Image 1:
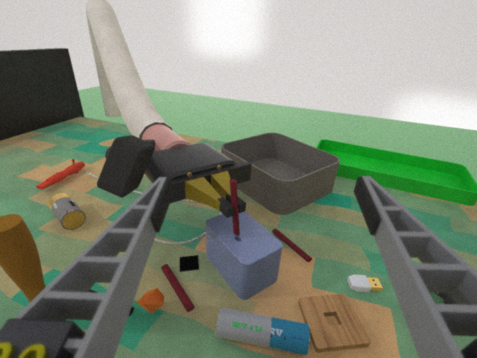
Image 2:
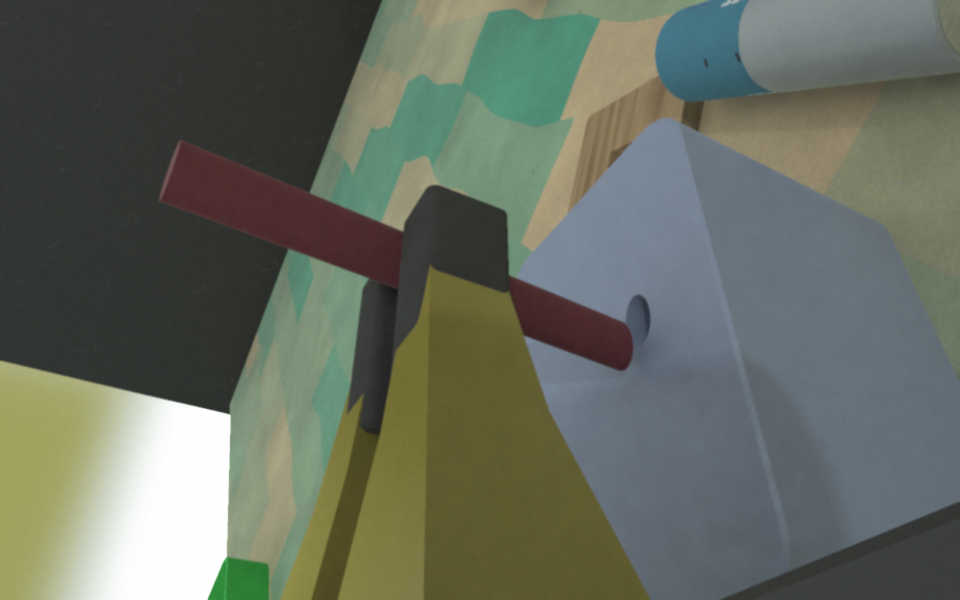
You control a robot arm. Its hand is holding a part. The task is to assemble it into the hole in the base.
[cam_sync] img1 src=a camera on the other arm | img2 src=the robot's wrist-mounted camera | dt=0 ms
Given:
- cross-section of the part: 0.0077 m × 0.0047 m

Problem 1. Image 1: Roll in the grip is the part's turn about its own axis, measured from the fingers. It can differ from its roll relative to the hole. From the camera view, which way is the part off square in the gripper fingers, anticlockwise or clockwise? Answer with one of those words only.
anticlockwise
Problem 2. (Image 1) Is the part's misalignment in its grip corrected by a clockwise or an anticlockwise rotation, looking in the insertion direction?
Clockwise
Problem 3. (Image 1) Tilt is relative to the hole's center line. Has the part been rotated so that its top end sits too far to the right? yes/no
no
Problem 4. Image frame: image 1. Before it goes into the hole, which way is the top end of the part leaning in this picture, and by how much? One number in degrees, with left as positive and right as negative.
5°
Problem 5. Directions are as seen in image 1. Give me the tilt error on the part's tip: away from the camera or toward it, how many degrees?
Away from the camera, 2°
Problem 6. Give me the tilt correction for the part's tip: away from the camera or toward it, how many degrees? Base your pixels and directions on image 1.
Toward the camera, 2°
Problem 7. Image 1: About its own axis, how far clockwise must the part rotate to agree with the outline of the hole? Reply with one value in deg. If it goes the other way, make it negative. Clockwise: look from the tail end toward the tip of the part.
+4
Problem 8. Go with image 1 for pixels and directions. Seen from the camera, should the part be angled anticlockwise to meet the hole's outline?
No
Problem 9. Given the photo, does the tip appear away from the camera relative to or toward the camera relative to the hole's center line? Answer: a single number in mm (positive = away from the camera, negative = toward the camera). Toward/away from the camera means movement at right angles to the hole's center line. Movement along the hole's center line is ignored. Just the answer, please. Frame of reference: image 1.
+4.2
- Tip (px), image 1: (236,233)
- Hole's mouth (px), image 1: (237,238)
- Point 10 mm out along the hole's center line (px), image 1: (238,230)
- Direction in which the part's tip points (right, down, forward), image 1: [0.05, 0.86, 0.50]
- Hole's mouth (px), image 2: (637,319)
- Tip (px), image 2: (619,345)
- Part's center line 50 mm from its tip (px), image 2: (251,201)
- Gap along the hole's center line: 2.6 mm
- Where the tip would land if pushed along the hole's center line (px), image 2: (635,350)
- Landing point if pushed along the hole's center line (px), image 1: (236,235)
